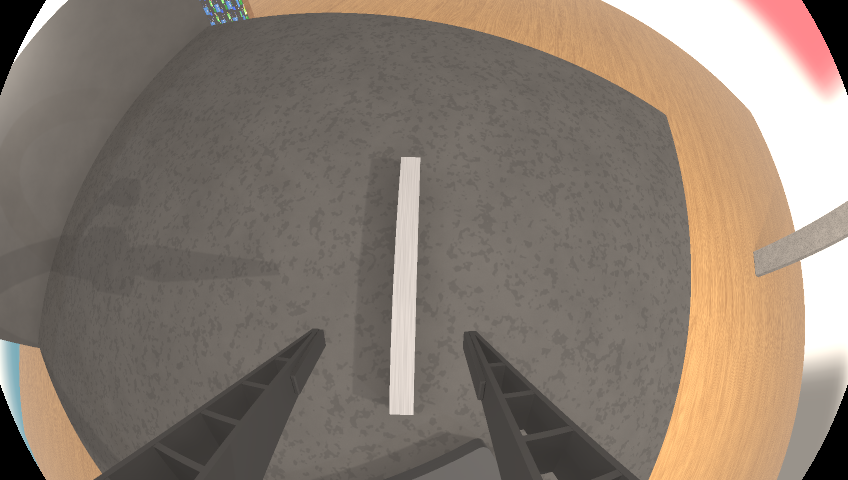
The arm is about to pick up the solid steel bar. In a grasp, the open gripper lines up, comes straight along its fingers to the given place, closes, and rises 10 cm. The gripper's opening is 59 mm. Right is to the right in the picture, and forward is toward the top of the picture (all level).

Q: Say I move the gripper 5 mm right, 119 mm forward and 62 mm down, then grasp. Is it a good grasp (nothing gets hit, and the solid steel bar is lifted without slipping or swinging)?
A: No.
